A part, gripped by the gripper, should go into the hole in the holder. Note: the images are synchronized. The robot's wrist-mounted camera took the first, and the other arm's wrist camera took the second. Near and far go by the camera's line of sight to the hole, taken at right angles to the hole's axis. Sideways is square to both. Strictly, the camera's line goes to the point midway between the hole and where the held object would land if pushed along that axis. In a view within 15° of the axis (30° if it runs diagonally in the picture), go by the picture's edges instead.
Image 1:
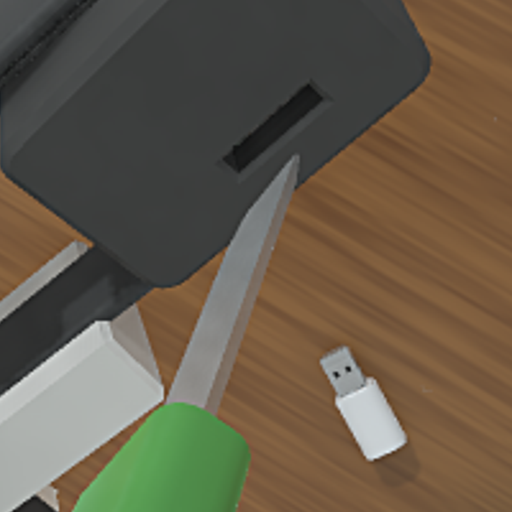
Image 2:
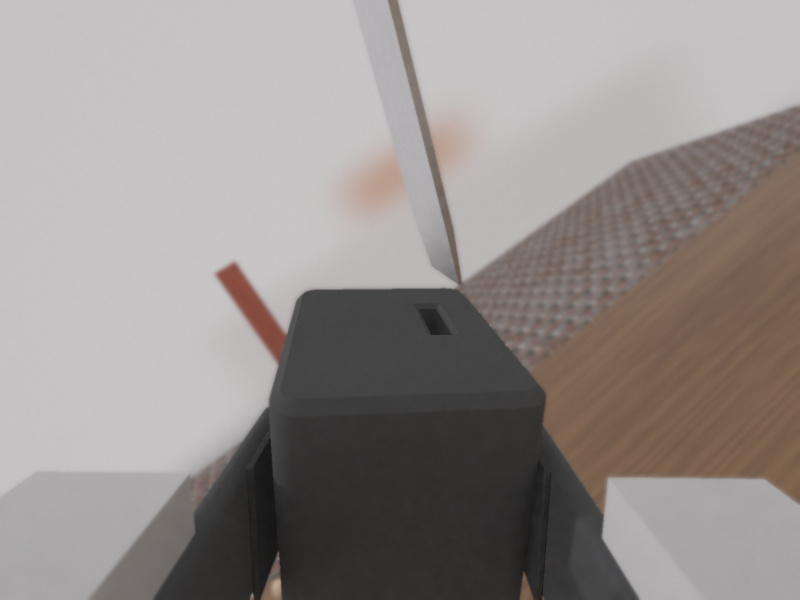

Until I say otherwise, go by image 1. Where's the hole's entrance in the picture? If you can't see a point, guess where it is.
x=273, y=133

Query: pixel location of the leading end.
x=272, y=185

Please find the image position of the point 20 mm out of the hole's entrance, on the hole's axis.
x=305, y=233

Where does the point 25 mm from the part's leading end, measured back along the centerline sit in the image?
x=231, y=295

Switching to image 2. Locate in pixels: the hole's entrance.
x=434, y=317

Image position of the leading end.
x=446, y=274

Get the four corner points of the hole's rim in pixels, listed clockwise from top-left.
x=418, y=304, x=436, y=304, x=453, y=332, x=432, y=333

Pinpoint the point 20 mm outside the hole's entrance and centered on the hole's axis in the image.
x=441, y=180

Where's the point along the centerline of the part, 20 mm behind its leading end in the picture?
x=408, y=131

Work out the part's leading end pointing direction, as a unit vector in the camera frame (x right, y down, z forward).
[0.28, 0.85, 0.45]

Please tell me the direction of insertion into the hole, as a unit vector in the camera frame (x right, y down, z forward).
[-0.02, 0.95, 0.31]

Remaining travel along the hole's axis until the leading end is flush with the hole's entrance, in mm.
7.2 mm

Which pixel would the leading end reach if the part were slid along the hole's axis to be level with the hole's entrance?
x=443, y=322

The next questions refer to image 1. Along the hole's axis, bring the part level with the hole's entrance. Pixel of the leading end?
x=262, y=151

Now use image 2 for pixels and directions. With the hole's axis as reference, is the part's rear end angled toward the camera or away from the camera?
toward

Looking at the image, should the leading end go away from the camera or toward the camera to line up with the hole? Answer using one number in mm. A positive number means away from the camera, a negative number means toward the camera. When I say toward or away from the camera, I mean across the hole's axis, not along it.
2.1

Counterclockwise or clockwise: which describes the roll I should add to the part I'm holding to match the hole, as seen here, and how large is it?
Clockwise, 13.5°.

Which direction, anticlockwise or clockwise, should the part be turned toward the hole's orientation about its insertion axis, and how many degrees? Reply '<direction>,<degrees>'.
clockwise,13.5

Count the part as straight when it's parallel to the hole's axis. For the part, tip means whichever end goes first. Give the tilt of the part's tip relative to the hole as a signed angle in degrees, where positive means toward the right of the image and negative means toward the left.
+16.2°

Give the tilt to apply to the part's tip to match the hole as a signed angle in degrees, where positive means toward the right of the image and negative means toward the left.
-16.2°
